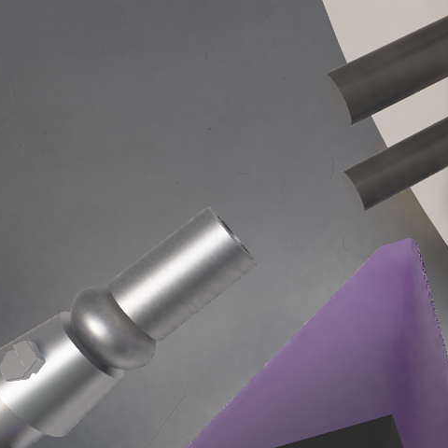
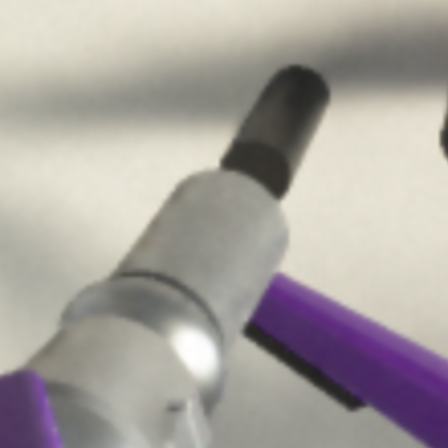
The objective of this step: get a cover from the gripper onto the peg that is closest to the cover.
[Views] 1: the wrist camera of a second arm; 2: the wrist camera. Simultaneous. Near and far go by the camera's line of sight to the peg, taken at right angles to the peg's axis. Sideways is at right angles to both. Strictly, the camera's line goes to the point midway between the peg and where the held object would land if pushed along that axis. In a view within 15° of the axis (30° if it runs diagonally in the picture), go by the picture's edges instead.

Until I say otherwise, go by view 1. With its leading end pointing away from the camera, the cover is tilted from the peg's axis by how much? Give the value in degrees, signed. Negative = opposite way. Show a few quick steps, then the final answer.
If it were straight, the cover would be seen about 88° from end-on
It's seen about 92° from end-on
Its back end leans 92 - 88 = 4° away from the camera, so its leading end points toward the camera
Answer: -4
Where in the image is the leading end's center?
x=233, y=235
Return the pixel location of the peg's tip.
x=352, y=192
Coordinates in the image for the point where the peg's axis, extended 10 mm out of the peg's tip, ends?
x=309, y=215
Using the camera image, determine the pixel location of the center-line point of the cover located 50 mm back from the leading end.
x=15, y=405
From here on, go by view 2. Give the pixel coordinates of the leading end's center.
x=227, y=224
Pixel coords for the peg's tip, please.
x=254, y=174
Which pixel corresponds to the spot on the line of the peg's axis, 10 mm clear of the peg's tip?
x=239, y=202
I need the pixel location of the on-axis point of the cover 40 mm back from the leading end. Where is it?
x=94, y=426
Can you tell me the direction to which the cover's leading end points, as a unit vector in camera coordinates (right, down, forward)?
[0.46, -0.40, 0.79]
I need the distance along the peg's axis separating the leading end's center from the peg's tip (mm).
25.0 mm
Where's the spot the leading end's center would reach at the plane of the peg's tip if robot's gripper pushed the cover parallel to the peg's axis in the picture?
x=267, y=152
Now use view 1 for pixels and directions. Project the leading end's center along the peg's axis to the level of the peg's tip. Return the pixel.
x=344, y=176
